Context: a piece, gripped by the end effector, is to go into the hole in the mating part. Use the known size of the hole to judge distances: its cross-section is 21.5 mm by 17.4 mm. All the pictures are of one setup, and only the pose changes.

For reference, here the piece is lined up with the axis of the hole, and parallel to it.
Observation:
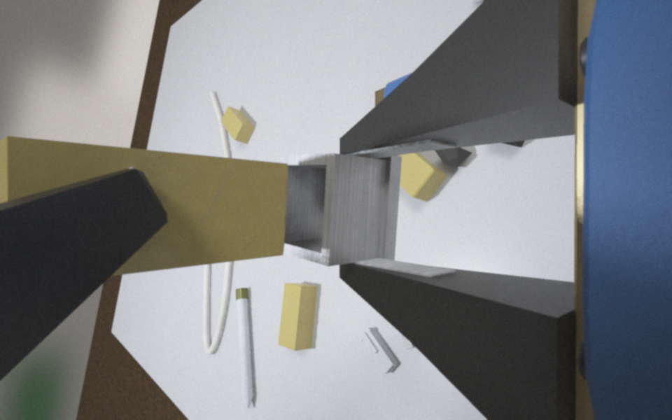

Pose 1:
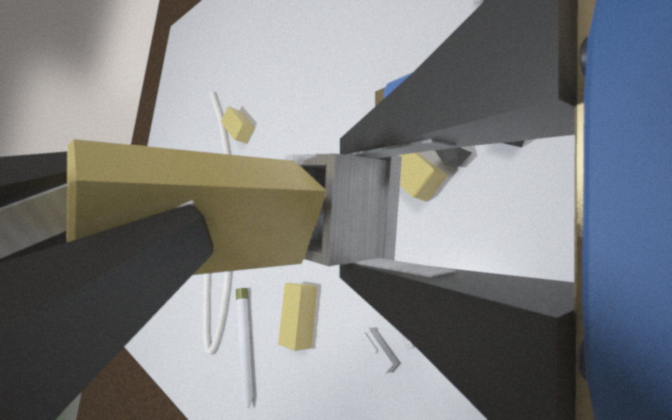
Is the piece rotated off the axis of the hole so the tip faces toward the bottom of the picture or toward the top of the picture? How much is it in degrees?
Down, 1 deg
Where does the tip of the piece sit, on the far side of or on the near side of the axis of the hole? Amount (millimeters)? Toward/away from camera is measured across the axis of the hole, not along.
Near side, 2 mm
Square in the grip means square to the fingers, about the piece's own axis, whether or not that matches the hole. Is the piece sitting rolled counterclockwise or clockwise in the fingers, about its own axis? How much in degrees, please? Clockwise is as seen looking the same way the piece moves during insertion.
Counterclockwise, 1 deg
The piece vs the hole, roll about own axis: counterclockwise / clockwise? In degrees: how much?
Clockwise, 25 deg
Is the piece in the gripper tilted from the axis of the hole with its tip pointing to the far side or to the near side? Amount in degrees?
Near side, 7 deg
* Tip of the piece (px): (300, 211)
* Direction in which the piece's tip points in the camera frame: [0.80, 0.00, 0.61]
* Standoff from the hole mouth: 2 mm

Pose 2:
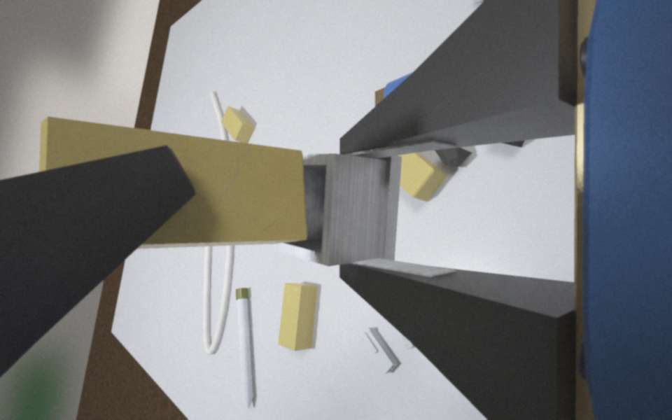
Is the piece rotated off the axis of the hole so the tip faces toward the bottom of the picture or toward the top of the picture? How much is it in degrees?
Down, 2 deg
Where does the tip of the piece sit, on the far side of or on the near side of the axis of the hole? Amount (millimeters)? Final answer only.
Near side, 2 mm
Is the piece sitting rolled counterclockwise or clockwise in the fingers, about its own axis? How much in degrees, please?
Counterclockwise, 4 deg
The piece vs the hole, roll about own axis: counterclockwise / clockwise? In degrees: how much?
Counterclockwise, 13 deg
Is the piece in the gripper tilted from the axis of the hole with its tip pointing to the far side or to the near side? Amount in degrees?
Near side, 9 deg
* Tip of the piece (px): (290, 200)
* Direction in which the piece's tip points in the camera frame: [0.81, 0.02, 0.58]
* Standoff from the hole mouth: 5 mm

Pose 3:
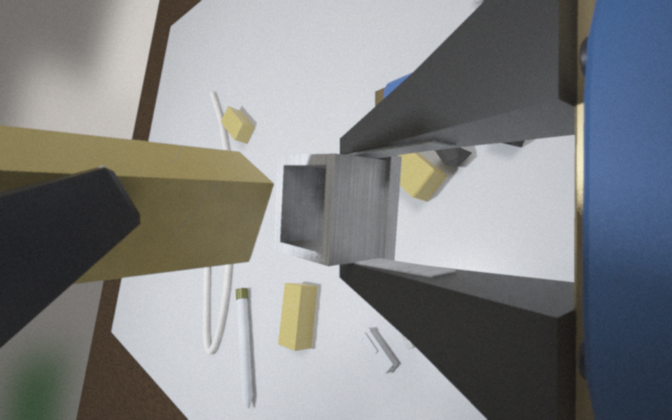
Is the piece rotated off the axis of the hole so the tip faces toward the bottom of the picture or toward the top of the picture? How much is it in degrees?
0 deg
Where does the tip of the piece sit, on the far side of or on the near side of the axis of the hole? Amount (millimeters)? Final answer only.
Far side, 2 mm
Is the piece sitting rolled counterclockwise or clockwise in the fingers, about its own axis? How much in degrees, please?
Clockwise, 25 deg
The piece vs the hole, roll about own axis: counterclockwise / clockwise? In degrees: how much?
Clockwise, 25 deg
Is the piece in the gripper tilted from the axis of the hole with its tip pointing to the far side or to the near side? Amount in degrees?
0 deg
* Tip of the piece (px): (247, 205)
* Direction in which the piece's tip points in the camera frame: [0.72, -0.01, 0.69]
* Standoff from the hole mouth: 14 mm

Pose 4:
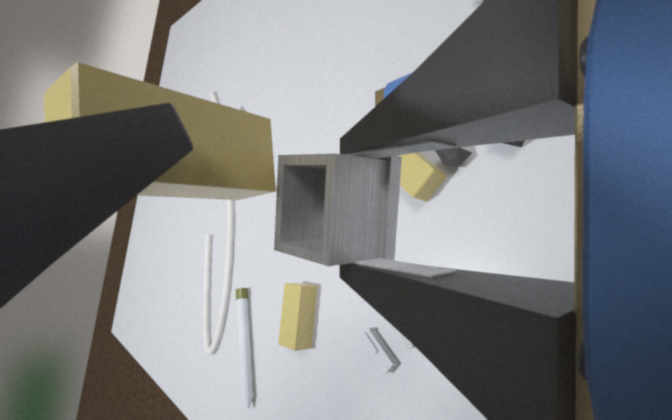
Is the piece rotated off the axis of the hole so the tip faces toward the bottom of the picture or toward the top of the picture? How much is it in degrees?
Down, 2 deg
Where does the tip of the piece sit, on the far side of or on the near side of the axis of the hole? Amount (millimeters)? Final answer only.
Far side, 19 mm
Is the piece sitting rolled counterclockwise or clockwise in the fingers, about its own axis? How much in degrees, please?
Counterclockwise, 13 deg
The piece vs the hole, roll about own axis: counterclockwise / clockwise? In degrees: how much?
Counterclockwise, 13 deg
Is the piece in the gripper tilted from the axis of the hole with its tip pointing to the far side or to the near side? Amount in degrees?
Far side, 9 deg
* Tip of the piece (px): (256, 161)
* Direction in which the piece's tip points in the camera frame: [0.60, 0.02, 0.80]
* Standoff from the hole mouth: 2 mm

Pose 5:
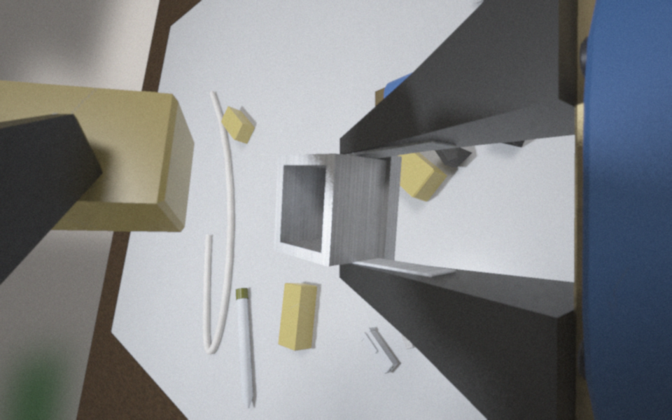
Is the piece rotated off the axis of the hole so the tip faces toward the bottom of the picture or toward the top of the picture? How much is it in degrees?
0 deg
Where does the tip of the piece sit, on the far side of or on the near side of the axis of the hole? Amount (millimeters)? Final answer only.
Near side, 5 mm
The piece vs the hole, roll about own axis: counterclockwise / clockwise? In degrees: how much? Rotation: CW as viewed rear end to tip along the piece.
Counterclockwise, 24 deg
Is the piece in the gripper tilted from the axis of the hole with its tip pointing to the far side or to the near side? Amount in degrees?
Near side, 35 deg
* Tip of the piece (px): (181, 167)
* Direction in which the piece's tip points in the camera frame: [0.99, 0.03, 0.17]
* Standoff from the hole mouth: 33 mm

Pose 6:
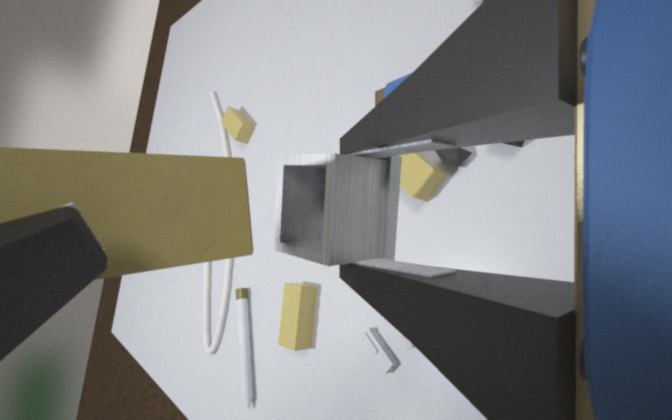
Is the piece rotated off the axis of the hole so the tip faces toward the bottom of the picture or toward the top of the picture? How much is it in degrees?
Up, 3 deg
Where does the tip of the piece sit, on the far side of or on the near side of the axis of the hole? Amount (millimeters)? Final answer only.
Far side, 2 mm
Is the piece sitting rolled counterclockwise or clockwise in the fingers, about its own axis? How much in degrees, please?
Counterclockwise, 26 deg
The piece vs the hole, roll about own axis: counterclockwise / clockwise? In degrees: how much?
Counterclockwise, 10 deg
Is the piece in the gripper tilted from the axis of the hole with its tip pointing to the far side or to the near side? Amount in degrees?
Near side, 2 deg
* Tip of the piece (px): (233, 209)
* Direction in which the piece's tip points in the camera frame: [0.74, -0.06, 0.67]
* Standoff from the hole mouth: 18 mm

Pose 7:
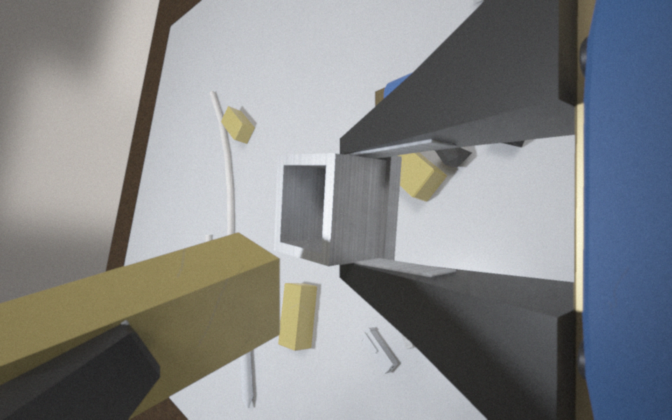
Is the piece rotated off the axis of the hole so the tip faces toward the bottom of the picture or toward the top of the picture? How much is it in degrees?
Up, 12 deg
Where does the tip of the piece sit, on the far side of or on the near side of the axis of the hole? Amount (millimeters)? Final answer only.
Far side, 3 mm
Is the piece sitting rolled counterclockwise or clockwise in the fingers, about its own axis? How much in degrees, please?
Clockwise, 13 deg
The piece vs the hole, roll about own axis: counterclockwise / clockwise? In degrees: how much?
Clockwise, 13 deg
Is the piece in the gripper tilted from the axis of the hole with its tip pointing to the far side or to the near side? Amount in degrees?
Near side, 2 deg
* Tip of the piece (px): (261, 281)
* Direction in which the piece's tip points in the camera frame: [0.71, -0.23, 0.67]
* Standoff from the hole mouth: 12 mm
